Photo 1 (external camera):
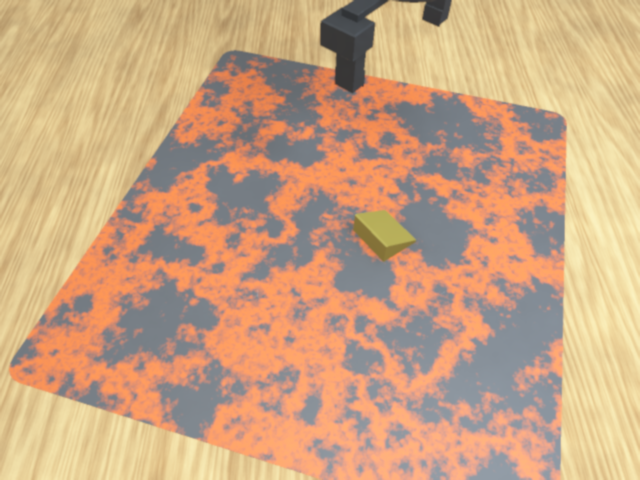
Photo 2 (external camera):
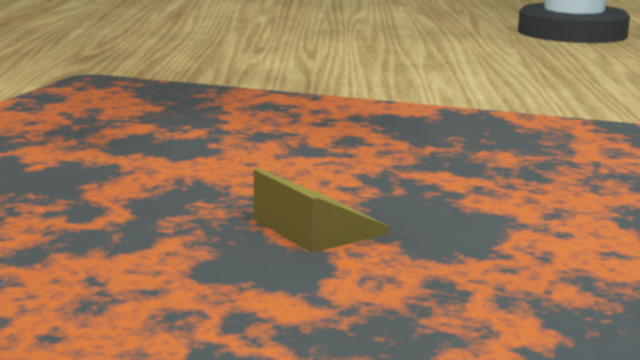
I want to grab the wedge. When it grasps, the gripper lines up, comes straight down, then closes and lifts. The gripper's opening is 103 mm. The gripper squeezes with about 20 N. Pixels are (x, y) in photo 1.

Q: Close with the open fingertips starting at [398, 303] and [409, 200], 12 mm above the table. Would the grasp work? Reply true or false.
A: false
